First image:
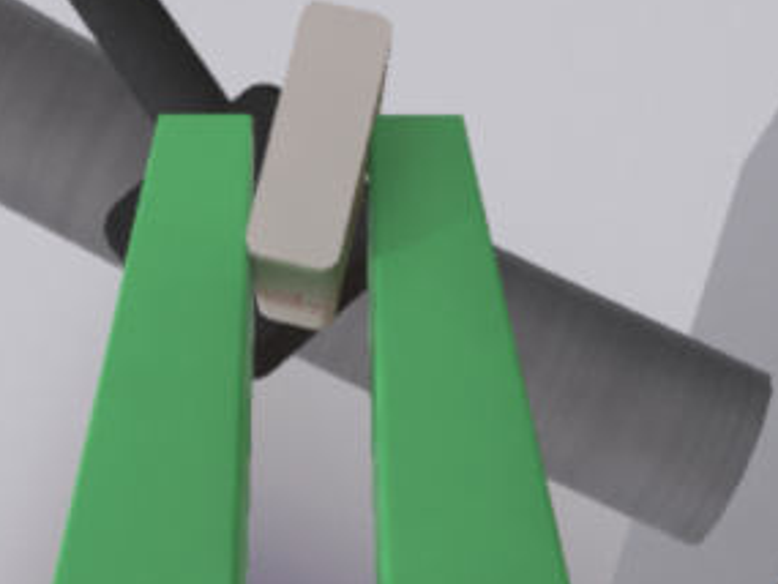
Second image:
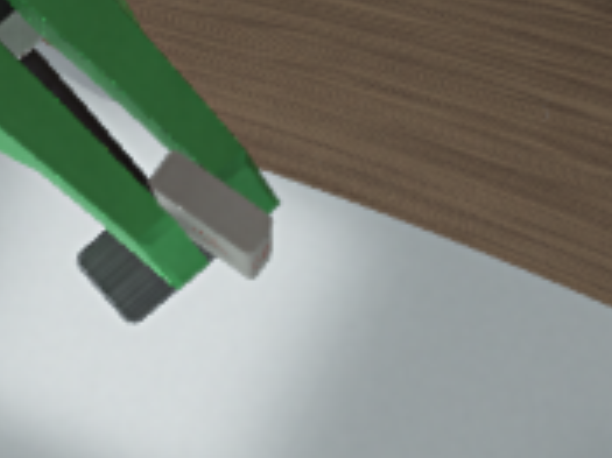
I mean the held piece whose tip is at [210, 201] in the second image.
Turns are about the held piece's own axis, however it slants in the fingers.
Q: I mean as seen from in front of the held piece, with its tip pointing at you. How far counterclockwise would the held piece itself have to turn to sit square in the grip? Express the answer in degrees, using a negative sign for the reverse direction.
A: -13
